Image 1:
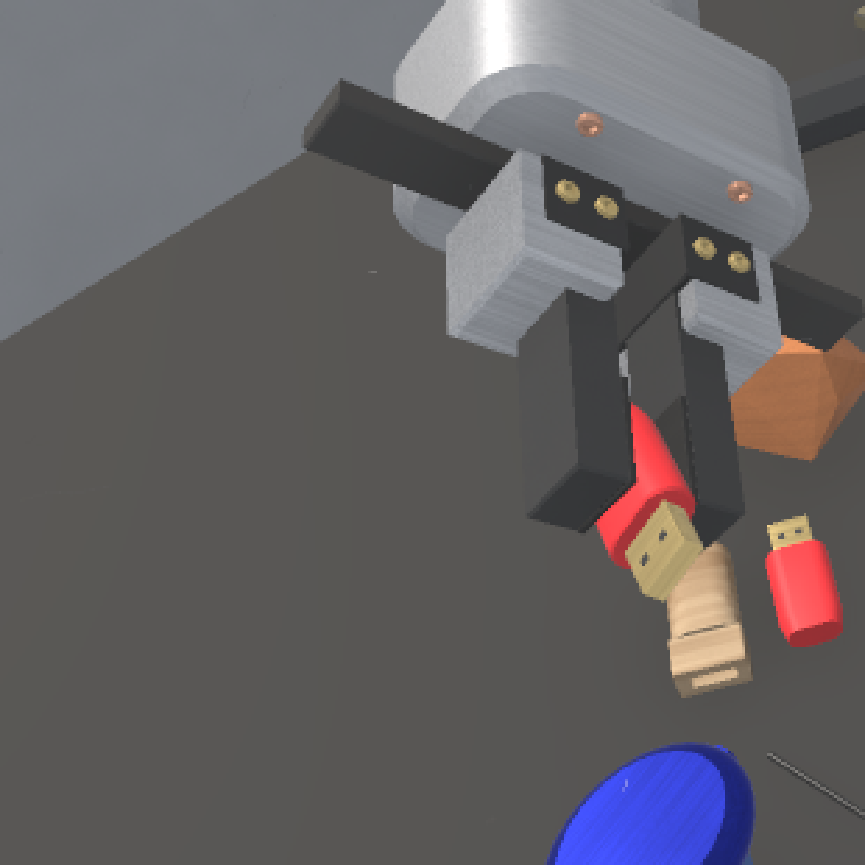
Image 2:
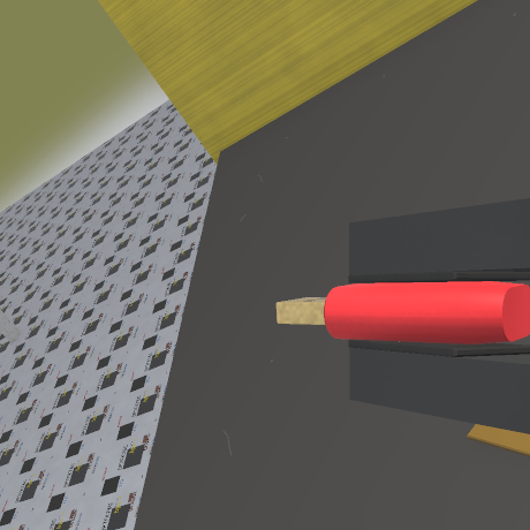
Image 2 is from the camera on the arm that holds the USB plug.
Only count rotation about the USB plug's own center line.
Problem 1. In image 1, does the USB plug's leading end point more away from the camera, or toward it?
Toward
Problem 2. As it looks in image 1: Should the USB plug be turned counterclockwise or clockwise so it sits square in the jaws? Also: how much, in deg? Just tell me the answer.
Counterclockwise, 5°
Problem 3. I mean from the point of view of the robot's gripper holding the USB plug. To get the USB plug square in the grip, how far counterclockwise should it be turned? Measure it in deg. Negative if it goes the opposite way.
-5
